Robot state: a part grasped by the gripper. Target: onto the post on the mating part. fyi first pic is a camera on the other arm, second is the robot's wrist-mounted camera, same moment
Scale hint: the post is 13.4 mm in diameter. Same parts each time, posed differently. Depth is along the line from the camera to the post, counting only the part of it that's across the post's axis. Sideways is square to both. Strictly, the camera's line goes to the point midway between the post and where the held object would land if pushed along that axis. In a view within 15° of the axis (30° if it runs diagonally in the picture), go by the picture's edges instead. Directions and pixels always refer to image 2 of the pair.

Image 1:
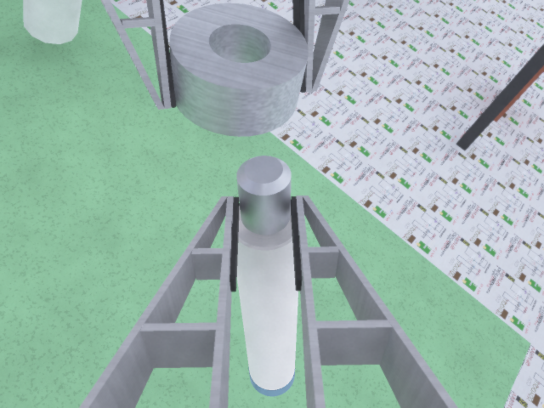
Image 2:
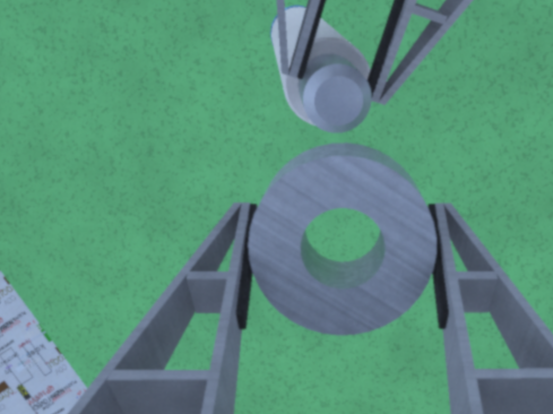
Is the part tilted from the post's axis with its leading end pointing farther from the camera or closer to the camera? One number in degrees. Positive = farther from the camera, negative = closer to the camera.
8.2
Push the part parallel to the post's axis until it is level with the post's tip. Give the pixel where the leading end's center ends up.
x=339, y=214
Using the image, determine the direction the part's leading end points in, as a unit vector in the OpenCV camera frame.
[-0.02, -0.28, 0.96]

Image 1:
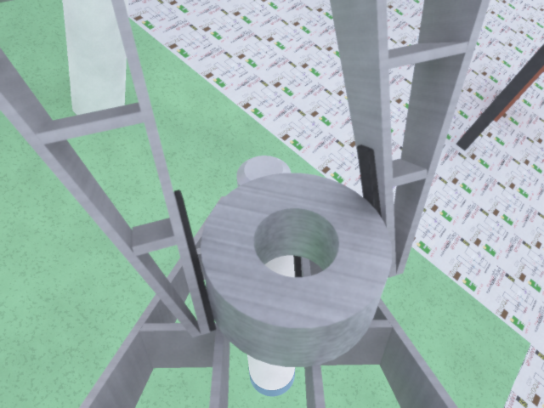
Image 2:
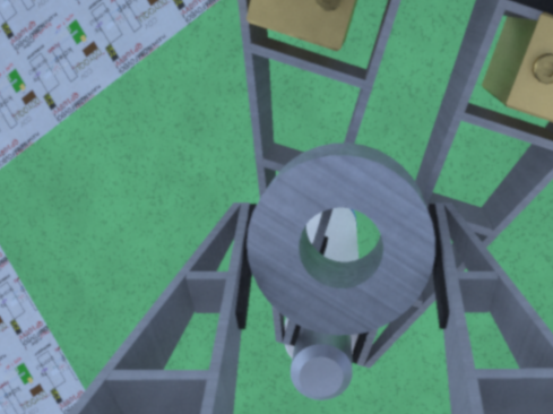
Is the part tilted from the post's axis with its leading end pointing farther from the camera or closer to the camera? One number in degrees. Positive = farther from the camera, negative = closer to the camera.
0.0
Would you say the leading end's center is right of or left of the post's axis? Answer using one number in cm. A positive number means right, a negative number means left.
0.34
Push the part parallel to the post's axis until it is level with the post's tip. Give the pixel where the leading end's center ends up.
x=343, y=223
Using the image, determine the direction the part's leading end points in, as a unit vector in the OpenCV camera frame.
[0.01, -0.28, 0.96]

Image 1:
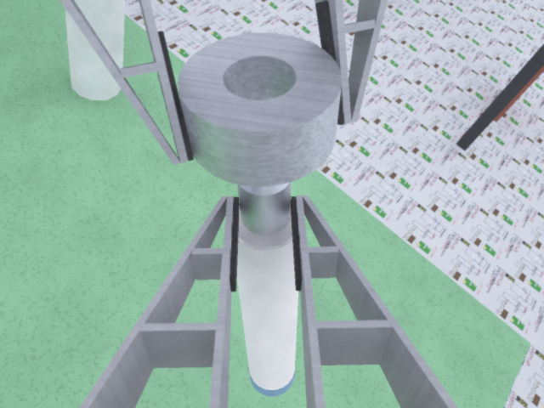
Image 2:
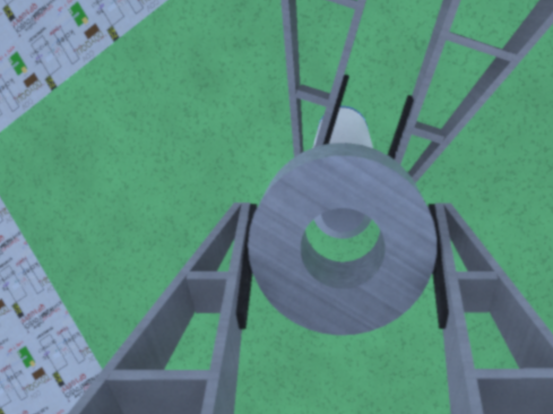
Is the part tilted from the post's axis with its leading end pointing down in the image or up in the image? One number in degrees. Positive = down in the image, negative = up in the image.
0.0
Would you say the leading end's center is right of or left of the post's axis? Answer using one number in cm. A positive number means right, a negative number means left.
0.00
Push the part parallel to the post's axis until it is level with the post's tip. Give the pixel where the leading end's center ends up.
x=342, y=211
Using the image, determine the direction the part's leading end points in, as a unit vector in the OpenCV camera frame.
[-0.02, -0.28, 0.96]

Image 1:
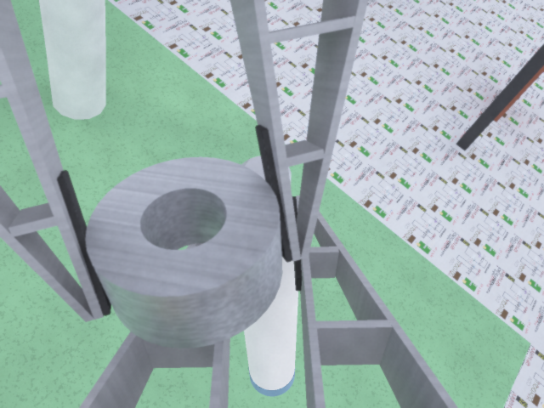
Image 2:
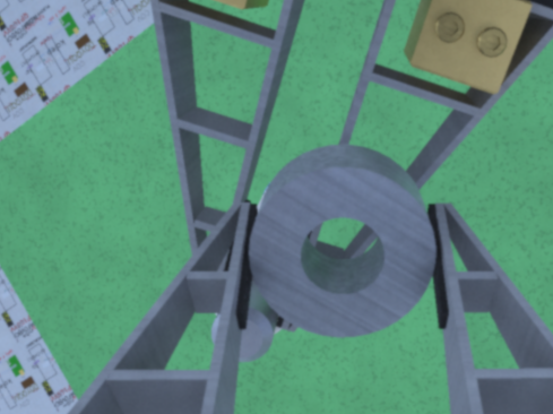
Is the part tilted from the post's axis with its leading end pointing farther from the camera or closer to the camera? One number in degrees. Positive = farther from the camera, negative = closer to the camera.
-6.1
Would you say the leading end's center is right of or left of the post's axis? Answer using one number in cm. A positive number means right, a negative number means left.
1.55
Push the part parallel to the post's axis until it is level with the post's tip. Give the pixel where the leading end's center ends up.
x=342, y=218
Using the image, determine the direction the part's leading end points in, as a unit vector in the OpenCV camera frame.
[-0.02, -0.39, 0.92]
